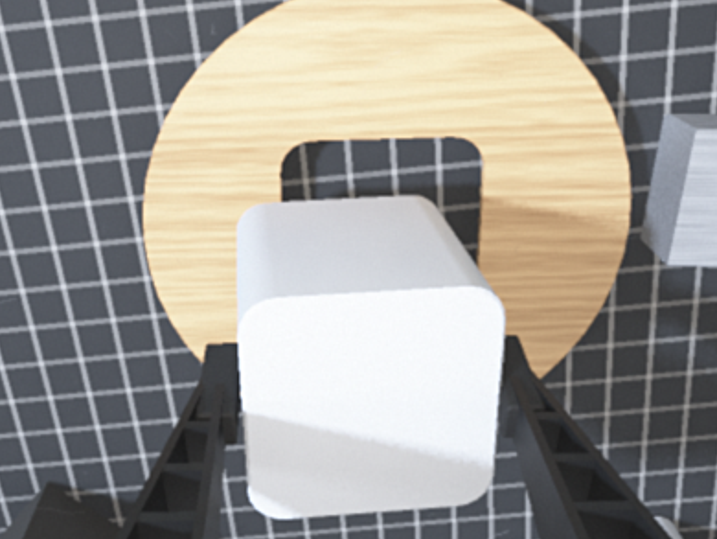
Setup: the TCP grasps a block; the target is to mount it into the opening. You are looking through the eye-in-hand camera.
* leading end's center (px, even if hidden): [339, 292]
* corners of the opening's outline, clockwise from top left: [278, 141], [486, 135], [475, 320], [285, 325]
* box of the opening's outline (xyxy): [278, 135, 486, 325]
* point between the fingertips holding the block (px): [361, 353]
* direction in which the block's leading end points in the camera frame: [-0.08, -0.38, 0.92]
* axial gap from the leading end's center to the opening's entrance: 11.7 mm
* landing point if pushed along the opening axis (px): [337, 271]
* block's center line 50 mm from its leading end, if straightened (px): [352, 411]
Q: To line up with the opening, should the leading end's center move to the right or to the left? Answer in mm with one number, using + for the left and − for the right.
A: -12.3
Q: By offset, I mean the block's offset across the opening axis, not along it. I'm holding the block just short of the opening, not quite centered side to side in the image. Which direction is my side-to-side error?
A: Leftward.
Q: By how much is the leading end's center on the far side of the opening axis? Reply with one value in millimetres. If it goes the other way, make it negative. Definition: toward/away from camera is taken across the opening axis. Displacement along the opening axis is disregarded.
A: 7.6
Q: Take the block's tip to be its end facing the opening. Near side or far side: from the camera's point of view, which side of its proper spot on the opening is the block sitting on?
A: Far side
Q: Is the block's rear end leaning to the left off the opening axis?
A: no
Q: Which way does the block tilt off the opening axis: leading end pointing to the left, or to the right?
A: left
